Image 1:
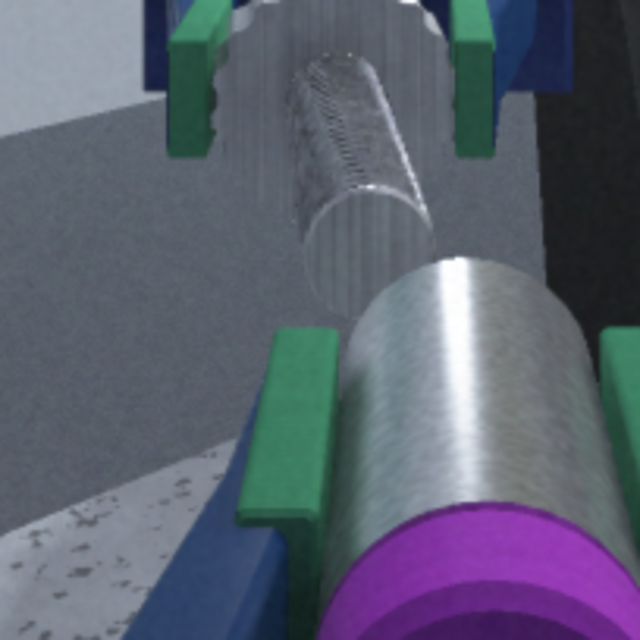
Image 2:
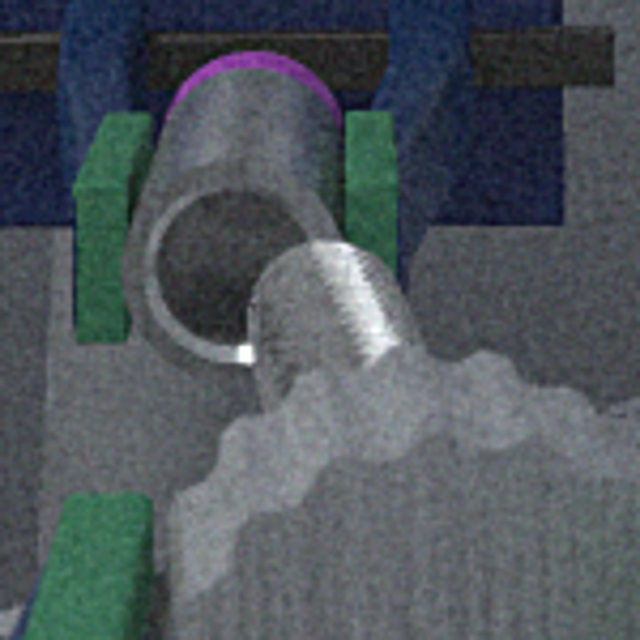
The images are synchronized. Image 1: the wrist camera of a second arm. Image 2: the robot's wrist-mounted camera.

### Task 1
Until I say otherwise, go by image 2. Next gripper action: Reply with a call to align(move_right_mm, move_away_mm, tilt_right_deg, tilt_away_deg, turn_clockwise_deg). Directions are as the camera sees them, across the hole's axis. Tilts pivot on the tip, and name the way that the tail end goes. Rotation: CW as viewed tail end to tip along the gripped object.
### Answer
align(-9.9, 4.6, -7, 1, 0)
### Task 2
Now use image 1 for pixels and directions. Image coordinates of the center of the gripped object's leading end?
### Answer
[370, 255]
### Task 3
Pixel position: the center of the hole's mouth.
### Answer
[467, 384]
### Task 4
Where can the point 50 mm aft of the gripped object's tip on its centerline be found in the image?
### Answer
[341, 124]
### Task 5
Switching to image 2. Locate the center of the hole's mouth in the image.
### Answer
[233, 272]
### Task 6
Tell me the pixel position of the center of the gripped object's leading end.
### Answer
[324, 316]
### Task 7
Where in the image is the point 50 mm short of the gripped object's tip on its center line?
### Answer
[394, 543]
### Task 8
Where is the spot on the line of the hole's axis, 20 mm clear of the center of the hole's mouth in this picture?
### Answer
[223, 336]
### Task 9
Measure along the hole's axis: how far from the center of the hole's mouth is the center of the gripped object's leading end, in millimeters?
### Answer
24.2 mm
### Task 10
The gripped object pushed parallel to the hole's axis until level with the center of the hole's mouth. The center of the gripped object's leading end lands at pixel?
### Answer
[326, 239]
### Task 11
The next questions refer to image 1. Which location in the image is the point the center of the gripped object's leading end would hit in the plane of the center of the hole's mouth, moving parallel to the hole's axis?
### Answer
[362, 349]
